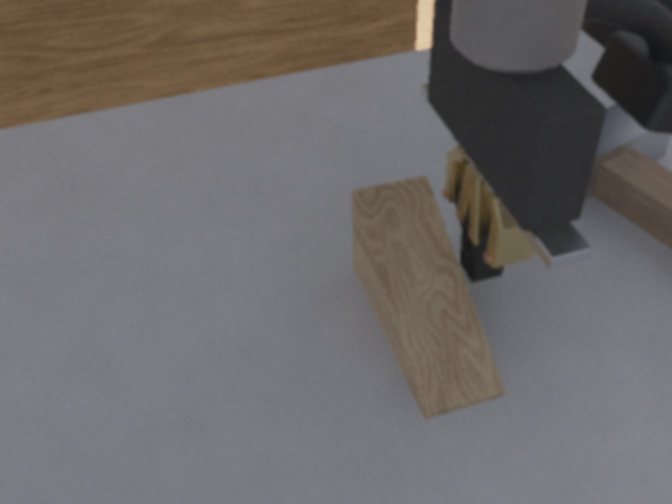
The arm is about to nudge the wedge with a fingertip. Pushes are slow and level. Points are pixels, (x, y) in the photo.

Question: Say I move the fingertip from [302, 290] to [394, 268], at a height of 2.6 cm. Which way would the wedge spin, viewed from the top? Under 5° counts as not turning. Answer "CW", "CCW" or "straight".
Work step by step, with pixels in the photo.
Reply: In the photo, it goes mostly right.
The center of mass is at [413, 280]. Projected to the push's height, it's at [414, 264].
The push's line passes through the center of mass.
Pushing right, through the center of mass, slides it with almost no turn.
Answer: straight
